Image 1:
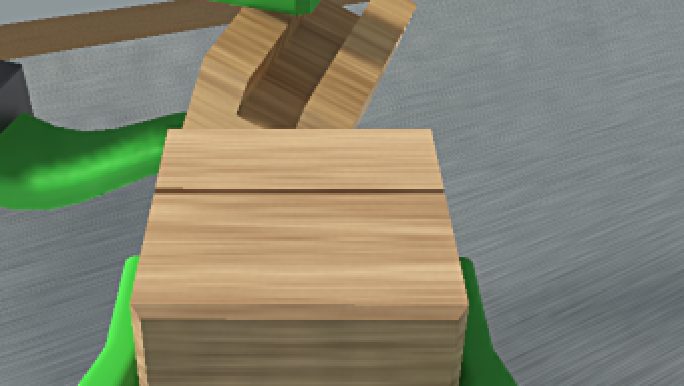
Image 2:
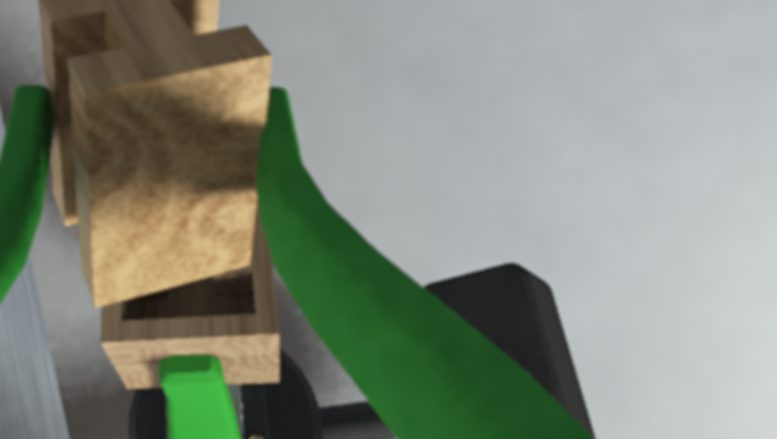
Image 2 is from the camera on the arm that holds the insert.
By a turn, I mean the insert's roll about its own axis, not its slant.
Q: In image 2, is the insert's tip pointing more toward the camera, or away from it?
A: away
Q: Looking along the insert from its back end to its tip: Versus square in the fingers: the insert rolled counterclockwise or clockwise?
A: counterclockwise
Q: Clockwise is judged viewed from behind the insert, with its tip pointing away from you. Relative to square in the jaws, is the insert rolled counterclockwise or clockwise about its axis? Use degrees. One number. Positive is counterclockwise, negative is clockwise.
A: 20
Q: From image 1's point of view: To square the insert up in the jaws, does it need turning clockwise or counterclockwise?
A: counterclockwise
